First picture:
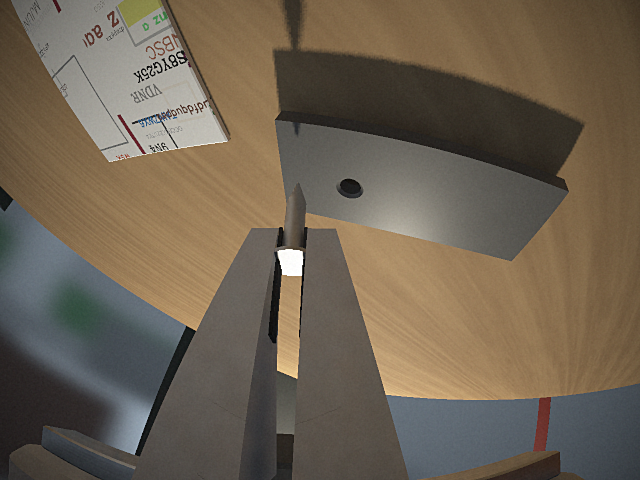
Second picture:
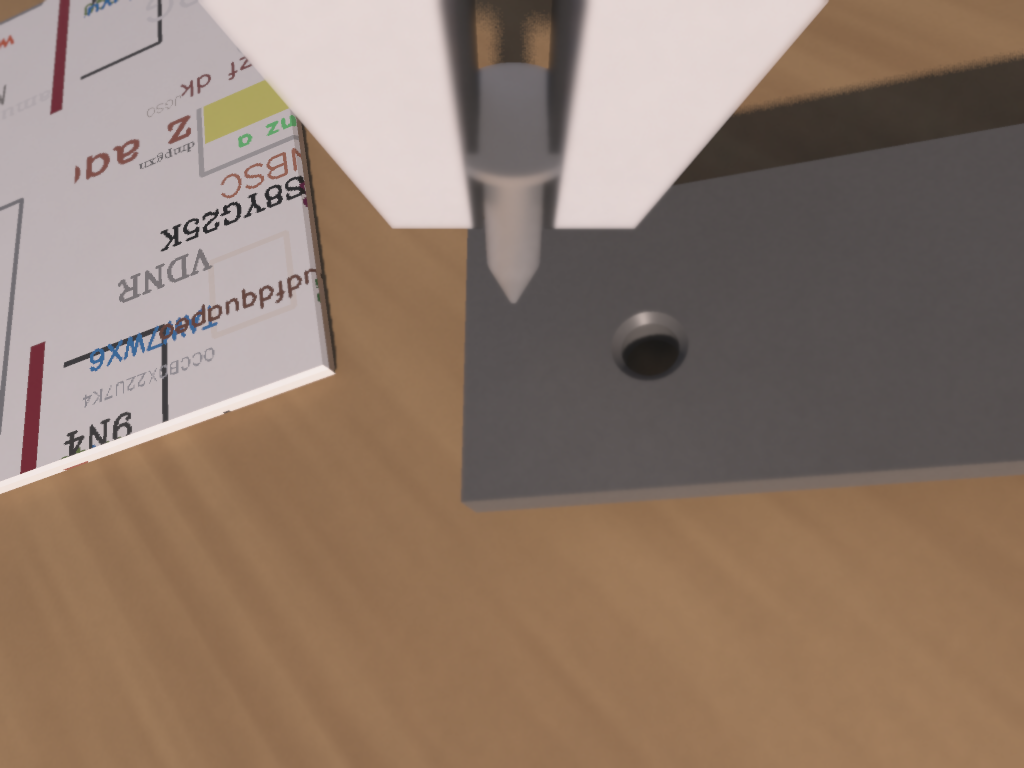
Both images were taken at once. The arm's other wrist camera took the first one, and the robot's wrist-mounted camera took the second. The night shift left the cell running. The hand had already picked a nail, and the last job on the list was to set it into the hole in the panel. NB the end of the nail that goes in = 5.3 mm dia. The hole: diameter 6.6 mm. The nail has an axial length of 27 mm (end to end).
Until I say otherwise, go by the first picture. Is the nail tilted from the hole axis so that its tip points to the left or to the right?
Left

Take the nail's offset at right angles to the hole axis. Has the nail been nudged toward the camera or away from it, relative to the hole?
Toward it

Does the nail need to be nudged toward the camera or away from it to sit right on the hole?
Away from it

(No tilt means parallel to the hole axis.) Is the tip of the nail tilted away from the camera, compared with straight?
Yes

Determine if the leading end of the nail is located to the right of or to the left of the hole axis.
Left

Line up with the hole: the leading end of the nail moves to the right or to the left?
Right

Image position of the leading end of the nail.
(298, 183)

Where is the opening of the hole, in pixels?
(349, 188)

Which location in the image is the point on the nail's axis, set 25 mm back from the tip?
(292, 256)

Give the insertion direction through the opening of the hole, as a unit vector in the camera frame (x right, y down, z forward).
[0.28, -0.79, 0.54]

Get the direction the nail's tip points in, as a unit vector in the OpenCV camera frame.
[0.01, -0.81, 0.58]

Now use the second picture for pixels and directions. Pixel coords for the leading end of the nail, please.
(513, 300)

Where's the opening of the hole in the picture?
(649, 345)

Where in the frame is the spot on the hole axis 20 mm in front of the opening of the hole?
(626, 248)

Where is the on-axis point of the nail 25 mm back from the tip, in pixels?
(513, 135)

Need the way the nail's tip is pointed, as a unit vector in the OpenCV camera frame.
[0.00, 0.41, 0.91]

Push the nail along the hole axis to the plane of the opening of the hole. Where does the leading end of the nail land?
(527, 326)

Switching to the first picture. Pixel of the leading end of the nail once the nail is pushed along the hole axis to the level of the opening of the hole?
(305, 169)
